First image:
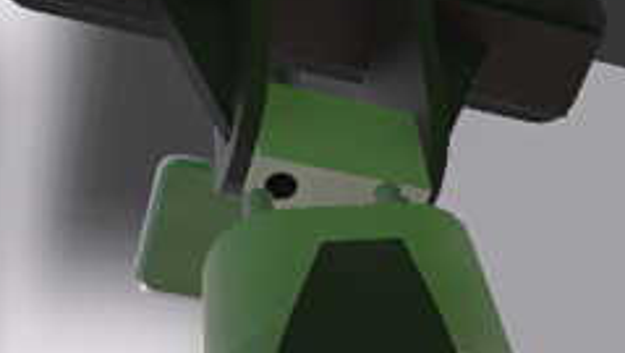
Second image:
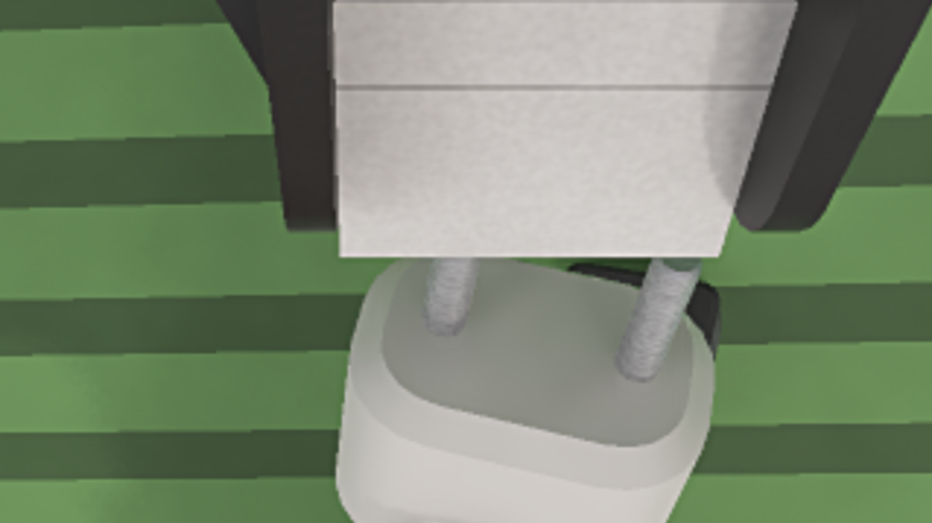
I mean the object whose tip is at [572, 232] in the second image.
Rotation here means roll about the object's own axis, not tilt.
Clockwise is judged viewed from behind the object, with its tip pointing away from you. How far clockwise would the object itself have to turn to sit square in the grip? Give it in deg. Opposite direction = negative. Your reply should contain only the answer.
-5.5
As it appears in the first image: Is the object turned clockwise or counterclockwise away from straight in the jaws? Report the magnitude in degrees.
5.5° clockwise
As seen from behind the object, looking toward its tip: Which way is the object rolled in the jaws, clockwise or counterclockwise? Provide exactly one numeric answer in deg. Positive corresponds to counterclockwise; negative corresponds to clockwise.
-5.5
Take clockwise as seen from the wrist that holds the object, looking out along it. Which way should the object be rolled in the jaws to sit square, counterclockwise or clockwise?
counterclockwise
